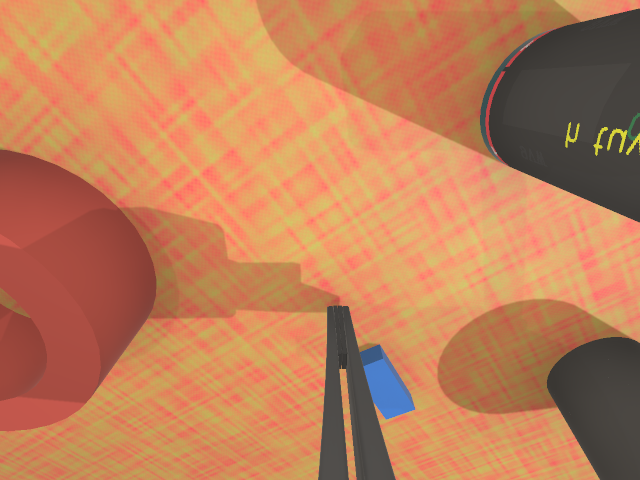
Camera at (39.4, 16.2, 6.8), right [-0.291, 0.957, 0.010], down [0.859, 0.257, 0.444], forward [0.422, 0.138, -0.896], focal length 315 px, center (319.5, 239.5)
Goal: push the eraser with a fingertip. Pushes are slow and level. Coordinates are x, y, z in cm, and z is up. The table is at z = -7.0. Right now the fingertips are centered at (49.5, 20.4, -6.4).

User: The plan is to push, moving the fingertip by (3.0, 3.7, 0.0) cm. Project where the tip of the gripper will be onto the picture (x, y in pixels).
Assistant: (381, 365)

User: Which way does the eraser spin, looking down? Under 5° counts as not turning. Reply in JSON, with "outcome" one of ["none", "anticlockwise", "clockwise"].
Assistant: {"outcome": "clockwise"}

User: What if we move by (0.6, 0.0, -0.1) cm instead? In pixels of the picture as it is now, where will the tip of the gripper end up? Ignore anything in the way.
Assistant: (334, 319)

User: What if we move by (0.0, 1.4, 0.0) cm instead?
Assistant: (361, 318)
